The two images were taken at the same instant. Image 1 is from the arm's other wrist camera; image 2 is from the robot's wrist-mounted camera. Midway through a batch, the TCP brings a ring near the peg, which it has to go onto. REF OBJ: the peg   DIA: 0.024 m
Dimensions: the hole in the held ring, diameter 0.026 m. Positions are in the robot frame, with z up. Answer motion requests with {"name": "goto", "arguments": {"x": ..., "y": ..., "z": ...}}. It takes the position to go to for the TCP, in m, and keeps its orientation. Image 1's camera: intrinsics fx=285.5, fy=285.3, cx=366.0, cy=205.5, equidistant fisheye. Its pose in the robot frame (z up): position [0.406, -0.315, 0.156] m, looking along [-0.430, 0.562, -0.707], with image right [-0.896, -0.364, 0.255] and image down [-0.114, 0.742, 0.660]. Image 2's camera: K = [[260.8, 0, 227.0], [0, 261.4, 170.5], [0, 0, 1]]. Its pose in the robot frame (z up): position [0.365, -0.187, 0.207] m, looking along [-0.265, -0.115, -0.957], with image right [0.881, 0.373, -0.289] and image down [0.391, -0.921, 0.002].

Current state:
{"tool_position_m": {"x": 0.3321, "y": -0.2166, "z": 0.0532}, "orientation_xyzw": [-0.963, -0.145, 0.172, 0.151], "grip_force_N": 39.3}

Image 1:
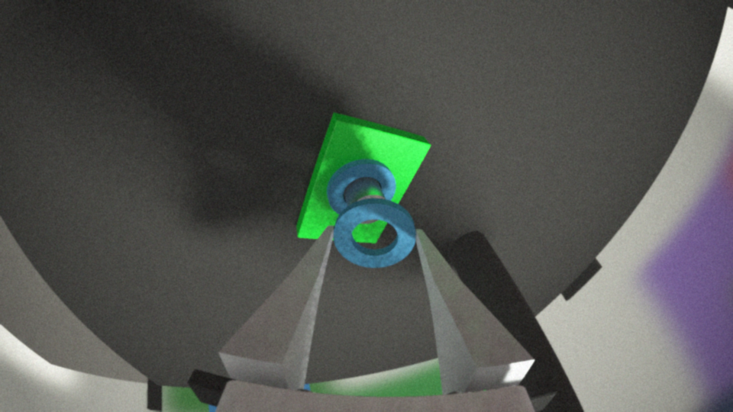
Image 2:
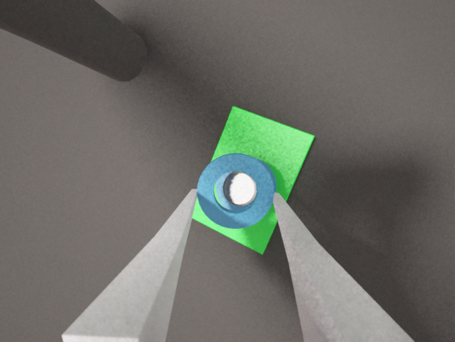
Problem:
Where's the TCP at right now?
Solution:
{"x": 0.3321, "y": -0.2166, "z": 0.0532}
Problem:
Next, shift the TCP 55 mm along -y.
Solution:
{"name": "goto", "arguments": {"x": 0.3321, "y": -0.2716, "z": 0.0532}}
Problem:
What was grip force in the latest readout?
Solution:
39.3 N
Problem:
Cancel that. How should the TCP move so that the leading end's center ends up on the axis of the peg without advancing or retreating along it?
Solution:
{"name": "goto", "arguments": {"x": 0.3305, "y": -0.2175, "z": 0.0532}}
